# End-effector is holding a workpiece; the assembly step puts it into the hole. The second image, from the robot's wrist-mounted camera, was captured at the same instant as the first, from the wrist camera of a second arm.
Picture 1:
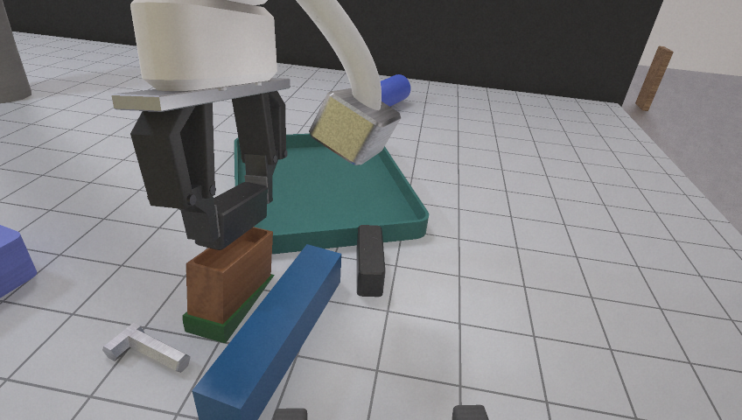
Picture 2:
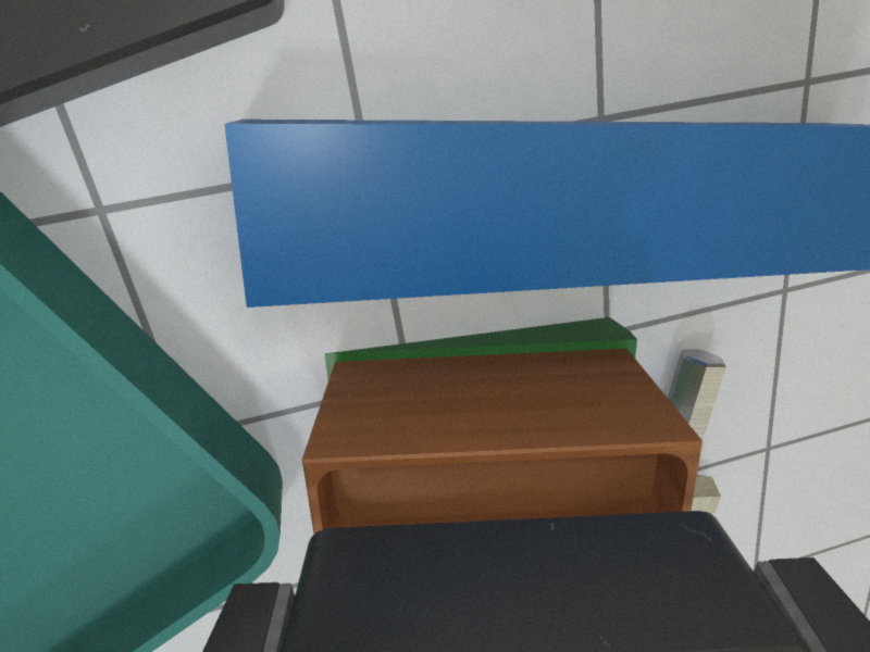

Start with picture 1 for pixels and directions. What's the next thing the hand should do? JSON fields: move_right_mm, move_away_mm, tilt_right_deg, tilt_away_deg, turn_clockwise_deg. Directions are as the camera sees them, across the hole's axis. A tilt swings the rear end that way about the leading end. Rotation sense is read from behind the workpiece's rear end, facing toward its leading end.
{"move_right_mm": 0.0, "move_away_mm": 0.0, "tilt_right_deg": 0, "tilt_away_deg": 0, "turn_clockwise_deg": 0}
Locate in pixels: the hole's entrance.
[233, 245]
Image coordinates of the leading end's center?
[233, 229]
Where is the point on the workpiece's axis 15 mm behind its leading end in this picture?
[233, 204]
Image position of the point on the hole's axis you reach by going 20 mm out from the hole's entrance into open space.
[233, 212]
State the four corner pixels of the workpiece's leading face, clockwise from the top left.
[195, 244], [244, 212], [266, 217], [220, 250]
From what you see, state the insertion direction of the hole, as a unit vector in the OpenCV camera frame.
[-0.12, 0.92, 0.37]
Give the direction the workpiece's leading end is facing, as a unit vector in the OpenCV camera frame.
[-0.12, 0.92, 0.37]
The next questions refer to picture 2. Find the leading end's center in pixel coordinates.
[512, 564]
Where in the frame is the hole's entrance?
[502, 513]
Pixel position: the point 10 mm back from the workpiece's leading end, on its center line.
[525, 633]
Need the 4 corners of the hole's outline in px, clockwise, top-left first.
[313, 469], [691, 452], [675, 552], [328, 568]
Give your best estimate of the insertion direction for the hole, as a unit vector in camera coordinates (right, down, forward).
[-0.02, -0.38, 0.93]
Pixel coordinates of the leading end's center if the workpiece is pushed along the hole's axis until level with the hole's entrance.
[502, 512]
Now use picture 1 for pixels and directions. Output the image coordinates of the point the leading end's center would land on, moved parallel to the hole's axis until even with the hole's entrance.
[233, 245]
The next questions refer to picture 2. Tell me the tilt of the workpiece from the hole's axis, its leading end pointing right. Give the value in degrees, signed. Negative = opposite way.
0.0
